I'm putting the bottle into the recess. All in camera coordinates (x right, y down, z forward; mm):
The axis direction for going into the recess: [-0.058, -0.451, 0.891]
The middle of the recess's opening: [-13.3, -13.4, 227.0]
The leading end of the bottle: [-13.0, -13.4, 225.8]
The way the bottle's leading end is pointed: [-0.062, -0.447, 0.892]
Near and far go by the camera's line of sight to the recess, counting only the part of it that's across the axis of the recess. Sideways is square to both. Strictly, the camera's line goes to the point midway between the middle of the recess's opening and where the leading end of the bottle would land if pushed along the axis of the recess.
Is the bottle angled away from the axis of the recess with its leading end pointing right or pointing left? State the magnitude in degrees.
Left, 0.2°
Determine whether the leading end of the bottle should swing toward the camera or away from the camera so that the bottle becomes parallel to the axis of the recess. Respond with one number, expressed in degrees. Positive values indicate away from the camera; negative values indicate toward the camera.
-0.2
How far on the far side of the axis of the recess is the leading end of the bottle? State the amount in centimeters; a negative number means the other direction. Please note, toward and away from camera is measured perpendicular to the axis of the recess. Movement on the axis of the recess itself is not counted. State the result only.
-0.1
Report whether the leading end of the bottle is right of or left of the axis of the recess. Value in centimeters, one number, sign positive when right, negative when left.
0.0
